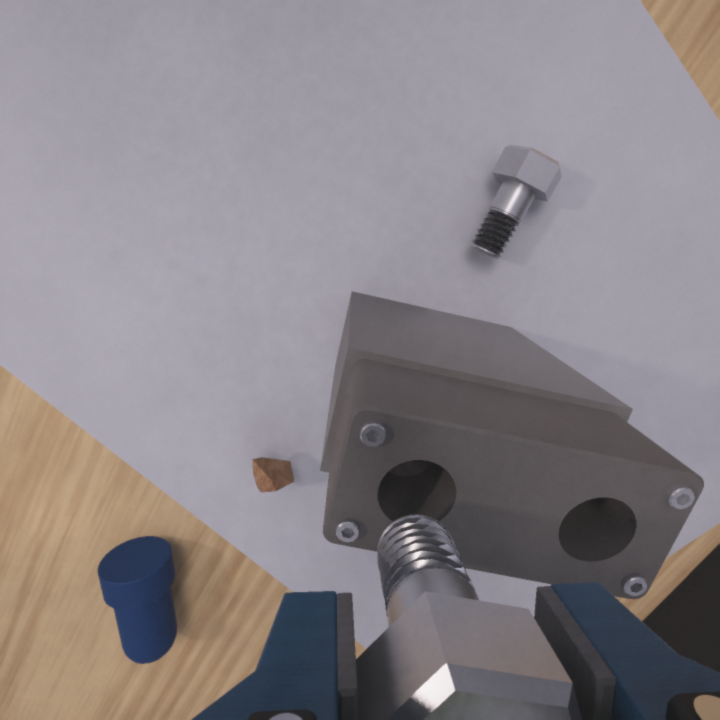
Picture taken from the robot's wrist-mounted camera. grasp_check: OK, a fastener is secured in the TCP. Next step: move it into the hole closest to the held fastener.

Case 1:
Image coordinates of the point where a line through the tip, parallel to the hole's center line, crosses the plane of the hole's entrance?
[409, 519]
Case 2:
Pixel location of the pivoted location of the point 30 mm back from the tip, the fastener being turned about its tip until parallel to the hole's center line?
[440, 693]
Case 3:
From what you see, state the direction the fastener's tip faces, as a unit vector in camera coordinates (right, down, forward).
[-0.04, -0.19, 0.98]
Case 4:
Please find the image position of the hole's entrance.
[416, 494]
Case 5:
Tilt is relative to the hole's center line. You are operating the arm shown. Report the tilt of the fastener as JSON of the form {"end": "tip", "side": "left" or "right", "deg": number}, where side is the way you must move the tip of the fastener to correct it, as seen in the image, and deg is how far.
{"end": "tip", "side": "right", "deg": 4}
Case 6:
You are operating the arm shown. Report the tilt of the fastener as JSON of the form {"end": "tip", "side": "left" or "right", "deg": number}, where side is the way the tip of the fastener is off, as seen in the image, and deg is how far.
{"end": "tip", "side": "left", "deg": 4}
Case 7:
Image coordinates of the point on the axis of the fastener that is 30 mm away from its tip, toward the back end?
[451, 672]
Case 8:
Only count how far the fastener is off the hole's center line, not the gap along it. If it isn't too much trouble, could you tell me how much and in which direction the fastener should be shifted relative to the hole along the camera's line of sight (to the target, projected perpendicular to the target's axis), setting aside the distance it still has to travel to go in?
6.0 mm toward the camera
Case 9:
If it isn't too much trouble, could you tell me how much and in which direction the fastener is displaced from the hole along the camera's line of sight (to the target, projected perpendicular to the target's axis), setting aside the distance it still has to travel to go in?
6.0 mm away from the camera
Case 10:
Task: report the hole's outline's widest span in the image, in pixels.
79 px
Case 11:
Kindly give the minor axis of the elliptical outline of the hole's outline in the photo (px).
67 px
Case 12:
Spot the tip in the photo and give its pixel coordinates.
[414, 547]
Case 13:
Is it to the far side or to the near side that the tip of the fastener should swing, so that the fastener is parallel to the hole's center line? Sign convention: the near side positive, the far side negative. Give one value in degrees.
7
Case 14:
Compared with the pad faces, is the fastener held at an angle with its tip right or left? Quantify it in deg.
0°
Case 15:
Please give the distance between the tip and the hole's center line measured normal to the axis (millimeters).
6.6 mm
